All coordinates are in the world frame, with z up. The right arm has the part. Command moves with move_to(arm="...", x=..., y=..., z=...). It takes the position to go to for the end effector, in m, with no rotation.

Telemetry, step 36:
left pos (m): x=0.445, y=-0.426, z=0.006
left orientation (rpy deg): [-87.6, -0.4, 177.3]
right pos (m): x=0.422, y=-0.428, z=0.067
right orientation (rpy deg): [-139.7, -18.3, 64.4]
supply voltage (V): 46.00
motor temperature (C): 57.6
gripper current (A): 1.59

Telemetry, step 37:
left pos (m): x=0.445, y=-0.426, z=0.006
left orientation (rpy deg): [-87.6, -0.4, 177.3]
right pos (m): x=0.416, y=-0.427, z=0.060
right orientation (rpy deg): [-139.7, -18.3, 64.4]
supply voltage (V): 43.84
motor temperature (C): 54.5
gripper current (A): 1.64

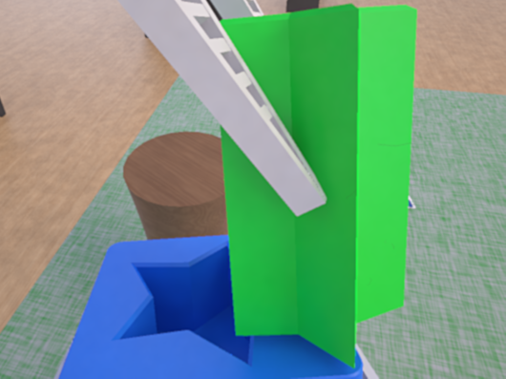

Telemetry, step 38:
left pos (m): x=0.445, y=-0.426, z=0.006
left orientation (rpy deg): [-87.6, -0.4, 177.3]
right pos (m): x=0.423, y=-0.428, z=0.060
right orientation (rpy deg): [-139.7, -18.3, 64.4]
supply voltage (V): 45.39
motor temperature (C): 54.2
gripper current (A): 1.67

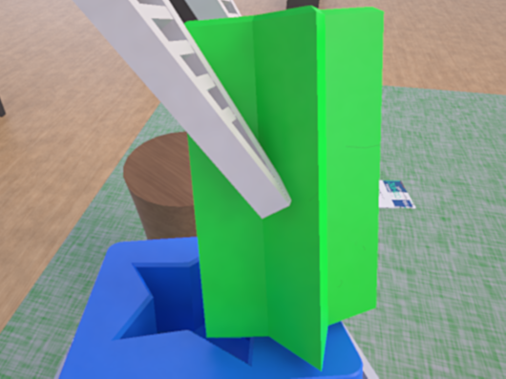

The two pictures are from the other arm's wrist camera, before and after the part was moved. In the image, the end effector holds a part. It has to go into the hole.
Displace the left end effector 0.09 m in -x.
move_to(arm="left", x=0.355, y=-0.426, z=0.006)

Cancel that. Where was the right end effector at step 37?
x=0.416, y=-0.427, z=0.060
